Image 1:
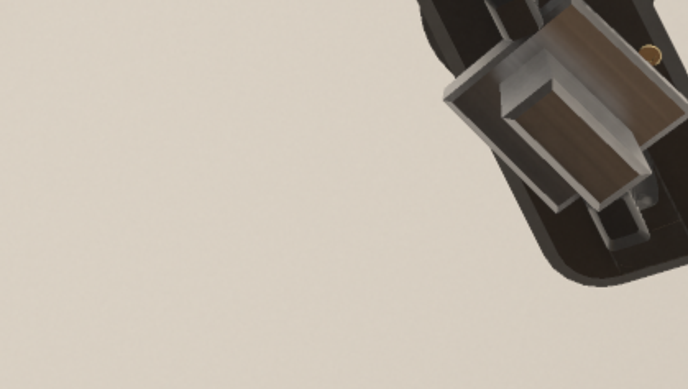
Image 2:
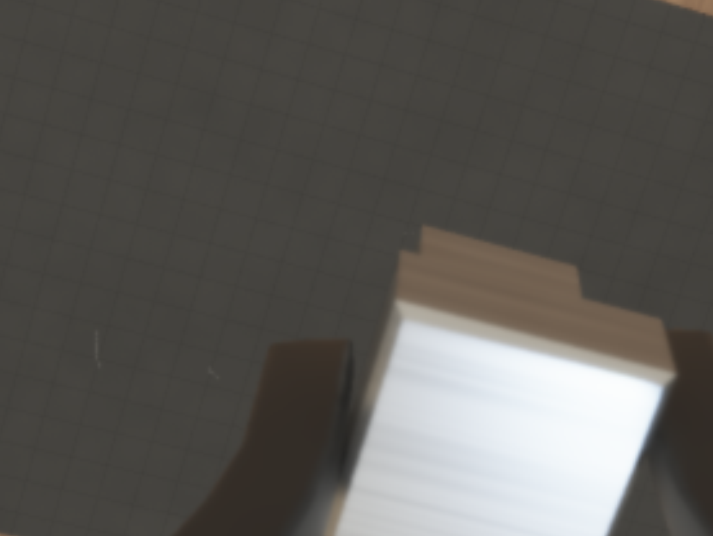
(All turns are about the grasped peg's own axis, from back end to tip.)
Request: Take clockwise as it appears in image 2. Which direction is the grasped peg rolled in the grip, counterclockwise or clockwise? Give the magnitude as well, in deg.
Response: Clockwise, 18 deg

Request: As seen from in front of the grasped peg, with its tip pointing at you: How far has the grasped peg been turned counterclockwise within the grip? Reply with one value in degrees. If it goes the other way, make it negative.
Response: 18

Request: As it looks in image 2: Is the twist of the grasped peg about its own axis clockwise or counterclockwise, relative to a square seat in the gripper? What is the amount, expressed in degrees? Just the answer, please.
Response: Clockwise, 18 deg

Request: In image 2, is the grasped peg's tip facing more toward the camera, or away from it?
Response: Away

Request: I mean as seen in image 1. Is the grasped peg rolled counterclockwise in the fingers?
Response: Yes
